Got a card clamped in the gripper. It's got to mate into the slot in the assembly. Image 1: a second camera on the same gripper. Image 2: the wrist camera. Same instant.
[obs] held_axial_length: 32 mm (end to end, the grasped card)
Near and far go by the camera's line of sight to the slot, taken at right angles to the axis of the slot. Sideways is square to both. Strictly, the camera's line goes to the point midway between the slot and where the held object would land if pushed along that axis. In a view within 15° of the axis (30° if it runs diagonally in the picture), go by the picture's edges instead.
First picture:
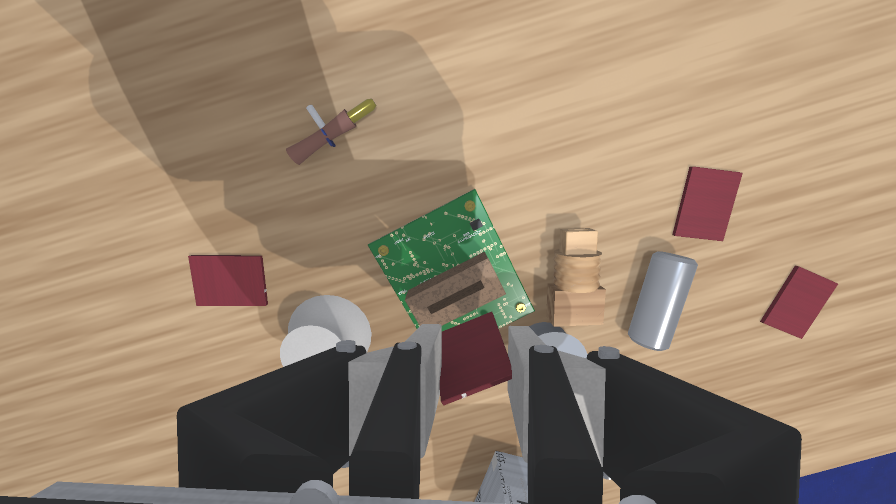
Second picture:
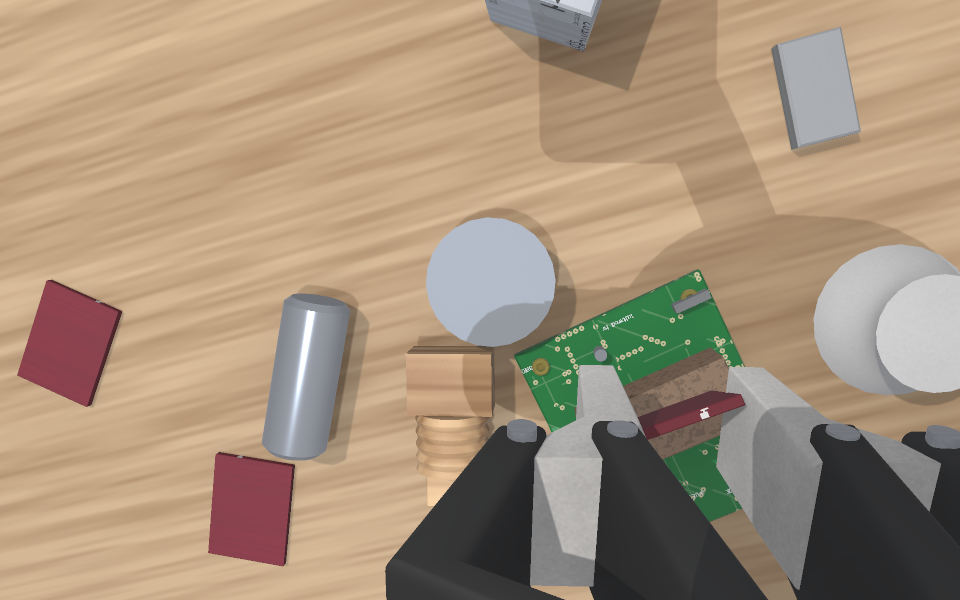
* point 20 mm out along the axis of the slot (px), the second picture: (680, 449)
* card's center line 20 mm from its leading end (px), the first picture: (472, 361)
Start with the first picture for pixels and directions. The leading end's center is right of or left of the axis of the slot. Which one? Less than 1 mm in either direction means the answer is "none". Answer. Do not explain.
right
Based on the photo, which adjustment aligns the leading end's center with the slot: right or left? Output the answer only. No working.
left
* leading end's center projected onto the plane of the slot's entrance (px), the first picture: (462, 311)
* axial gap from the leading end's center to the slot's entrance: 1.4 cm
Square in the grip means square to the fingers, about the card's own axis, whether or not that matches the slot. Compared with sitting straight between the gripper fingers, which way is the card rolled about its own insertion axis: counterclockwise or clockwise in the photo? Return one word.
counterclockwise
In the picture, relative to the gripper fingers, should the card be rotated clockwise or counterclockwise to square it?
It should be rotated clockwise.
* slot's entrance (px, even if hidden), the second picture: (664, 422)
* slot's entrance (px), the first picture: (455, 297)
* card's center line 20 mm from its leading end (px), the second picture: (672, 418)
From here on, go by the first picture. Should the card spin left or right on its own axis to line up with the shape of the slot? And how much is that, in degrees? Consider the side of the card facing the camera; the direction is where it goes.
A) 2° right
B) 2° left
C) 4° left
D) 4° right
C
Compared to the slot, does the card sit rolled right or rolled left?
right
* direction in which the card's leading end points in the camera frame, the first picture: [-0.12, -0.43, 0.90]
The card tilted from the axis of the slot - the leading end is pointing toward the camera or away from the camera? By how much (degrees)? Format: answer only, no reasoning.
toward, 14°
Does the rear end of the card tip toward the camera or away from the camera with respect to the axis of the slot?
away
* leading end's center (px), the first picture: (464, 324)
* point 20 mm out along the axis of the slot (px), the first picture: (457, 316)
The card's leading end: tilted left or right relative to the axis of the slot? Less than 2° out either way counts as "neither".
left
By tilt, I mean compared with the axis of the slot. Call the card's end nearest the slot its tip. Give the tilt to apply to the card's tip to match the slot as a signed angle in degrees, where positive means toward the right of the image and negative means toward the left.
+3°
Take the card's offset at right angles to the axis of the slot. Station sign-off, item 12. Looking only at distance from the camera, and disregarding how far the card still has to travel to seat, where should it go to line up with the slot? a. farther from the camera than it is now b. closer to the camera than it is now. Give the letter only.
b
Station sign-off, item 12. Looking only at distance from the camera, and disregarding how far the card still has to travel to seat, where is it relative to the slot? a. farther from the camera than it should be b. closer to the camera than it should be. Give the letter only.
a
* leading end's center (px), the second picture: (662, 412)
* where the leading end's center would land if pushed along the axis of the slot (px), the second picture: (653, 397)
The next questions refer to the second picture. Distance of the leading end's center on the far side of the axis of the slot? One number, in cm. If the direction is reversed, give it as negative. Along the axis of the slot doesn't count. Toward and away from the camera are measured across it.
-0.7
